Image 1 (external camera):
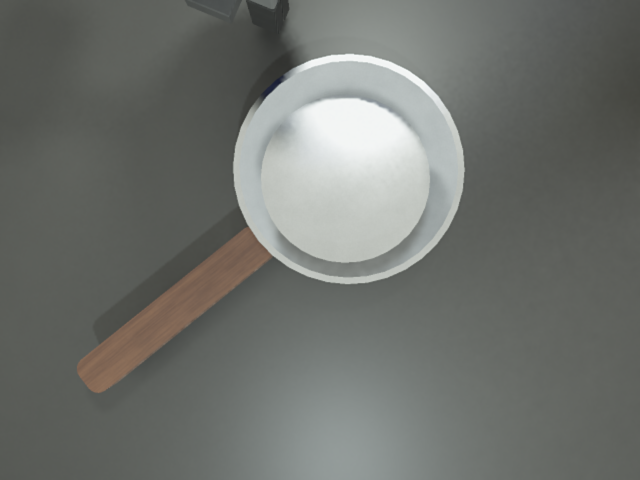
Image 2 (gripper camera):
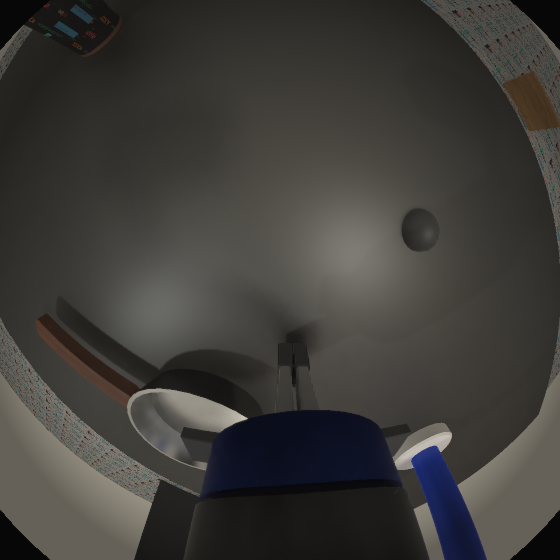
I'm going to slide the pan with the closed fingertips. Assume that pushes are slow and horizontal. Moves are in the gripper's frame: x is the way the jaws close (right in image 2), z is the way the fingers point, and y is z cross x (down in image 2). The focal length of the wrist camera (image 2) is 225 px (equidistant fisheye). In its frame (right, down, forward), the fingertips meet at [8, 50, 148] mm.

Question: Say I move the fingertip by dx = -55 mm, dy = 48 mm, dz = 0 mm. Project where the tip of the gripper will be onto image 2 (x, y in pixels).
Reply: [220, 396]

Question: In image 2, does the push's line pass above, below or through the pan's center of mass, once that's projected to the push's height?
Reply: Through it

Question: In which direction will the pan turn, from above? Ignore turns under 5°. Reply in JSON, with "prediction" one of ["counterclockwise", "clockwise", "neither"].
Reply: {"prediction": "neither"}
